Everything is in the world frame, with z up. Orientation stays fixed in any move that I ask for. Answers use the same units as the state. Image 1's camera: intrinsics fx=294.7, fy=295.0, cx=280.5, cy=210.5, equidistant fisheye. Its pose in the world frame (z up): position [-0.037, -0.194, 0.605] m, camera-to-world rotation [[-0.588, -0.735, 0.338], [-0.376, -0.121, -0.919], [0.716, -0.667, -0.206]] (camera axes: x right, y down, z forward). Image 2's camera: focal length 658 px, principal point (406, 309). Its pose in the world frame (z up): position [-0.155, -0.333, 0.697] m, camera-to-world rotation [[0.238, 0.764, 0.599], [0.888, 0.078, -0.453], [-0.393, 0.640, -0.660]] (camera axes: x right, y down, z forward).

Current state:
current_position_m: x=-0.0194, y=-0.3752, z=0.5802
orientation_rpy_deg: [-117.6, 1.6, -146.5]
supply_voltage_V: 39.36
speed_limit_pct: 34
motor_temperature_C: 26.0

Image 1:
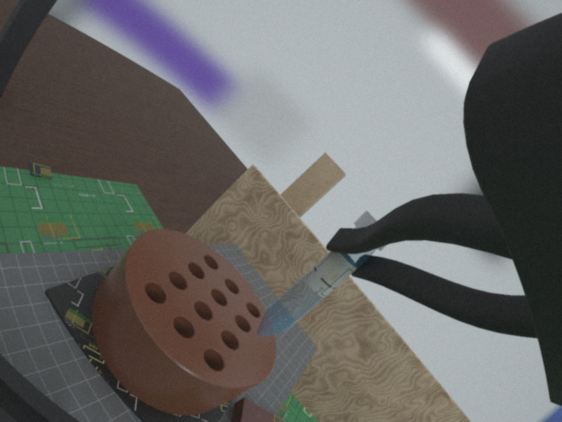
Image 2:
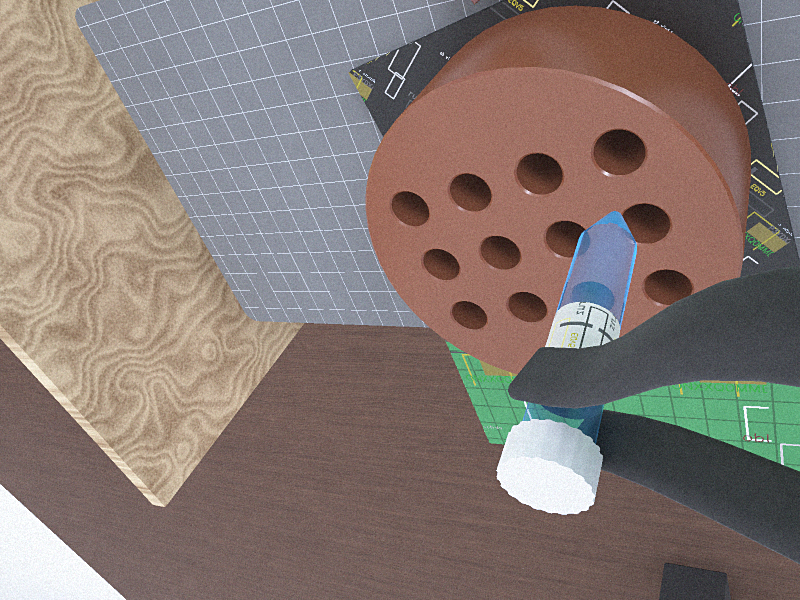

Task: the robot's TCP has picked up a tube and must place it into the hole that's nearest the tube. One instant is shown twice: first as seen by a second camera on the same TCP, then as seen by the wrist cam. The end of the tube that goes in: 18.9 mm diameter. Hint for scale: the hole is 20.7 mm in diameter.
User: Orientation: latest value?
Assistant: [-117.6, 1.6, -146.5]
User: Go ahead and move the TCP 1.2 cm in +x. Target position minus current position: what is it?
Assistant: x=0.0120, y=0.0000, z=0.0000
